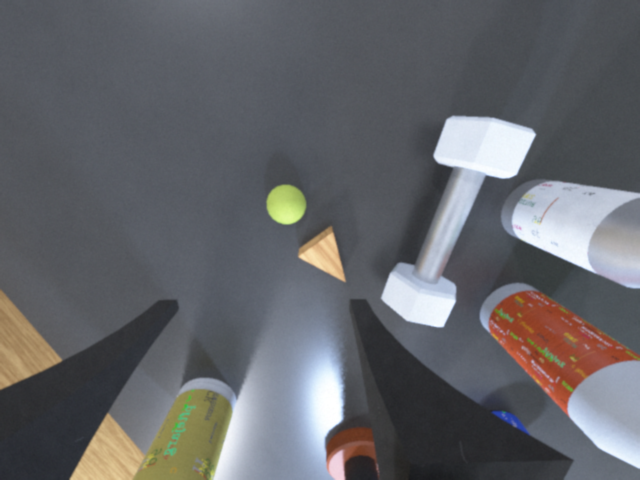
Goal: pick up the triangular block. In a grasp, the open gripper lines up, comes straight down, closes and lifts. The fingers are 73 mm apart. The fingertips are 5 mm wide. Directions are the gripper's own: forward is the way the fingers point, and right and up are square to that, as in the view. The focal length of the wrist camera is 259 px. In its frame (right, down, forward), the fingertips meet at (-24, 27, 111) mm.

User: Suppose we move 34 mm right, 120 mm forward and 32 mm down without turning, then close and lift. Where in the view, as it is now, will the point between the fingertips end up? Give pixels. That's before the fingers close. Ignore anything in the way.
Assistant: (327, 257)

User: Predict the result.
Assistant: A finger catches its edge, and pushes it aside.

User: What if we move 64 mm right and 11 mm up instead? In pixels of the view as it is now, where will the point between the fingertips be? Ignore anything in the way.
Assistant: (414, 280)

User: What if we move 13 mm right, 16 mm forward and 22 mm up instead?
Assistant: (295, 243)

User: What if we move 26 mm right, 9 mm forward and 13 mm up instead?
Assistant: (325, 266)

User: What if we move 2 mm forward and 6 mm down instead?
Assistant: (266, 312)

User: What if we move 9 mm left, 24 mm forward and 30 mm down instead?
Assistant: (259, 324)

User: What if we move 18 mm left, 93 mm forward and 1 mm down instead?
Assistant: (261, 235)

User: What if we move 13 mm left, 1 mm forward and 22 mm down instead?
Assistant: (239, 344)
